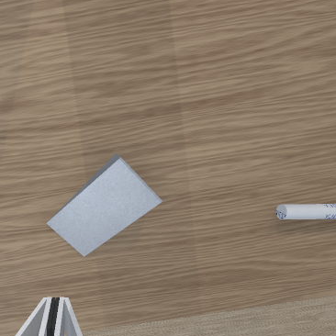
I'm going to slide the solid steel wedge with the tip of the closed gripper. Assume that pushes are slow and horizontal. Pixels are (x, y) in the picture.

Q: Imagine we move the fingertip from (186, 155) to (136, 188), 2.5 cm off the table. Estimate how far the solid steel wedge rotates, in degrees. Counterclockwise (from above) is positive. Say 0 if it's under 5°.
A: 0
